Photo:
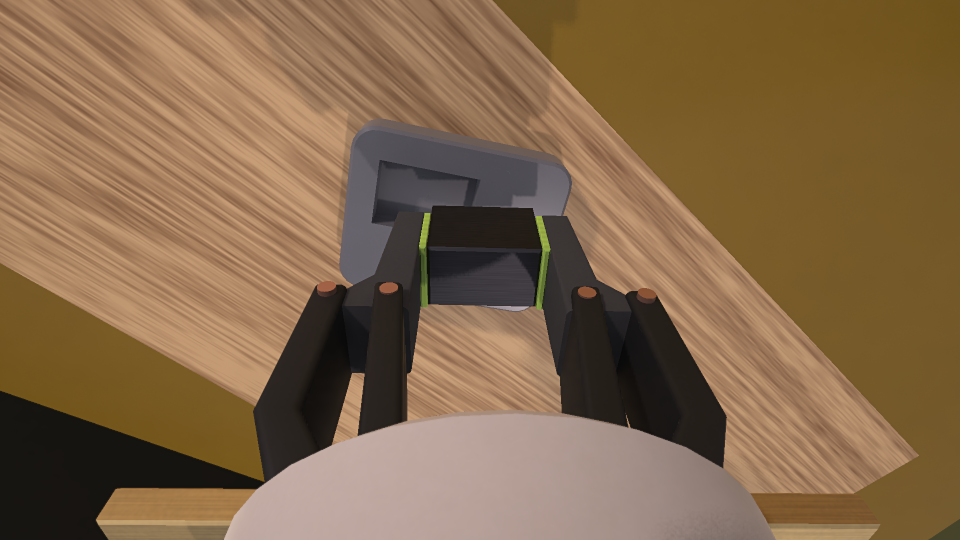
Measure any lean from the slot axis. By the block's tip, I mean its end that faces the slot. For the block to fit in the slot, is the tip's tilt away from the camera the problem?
No

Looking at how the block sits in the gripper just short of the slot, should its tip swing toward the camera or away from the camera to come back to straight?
Its tip should swing 6° away from the camera.

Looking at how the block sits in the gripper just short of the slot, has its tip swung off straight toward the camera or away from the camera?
Its tip has swung 6° toward the camera.

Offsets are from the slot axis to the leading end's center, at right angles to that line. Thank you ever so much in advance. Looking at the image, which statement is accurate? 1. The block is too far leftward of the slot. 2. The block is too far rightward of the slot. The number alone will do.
2

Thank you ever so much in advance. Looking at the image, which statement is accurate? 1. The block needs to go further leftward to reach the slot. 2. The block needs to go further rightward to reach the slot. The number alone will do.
1

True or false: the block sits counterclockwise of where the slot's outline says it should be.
True.

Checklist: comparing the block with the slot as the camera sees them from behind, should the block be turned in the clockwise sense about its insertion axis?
Yes

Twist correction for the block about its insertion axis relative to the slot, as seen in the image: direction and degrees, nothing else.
clockwise 10°

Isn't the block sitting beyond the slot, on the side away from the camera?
Yes

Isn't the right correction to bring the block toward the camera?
Yes
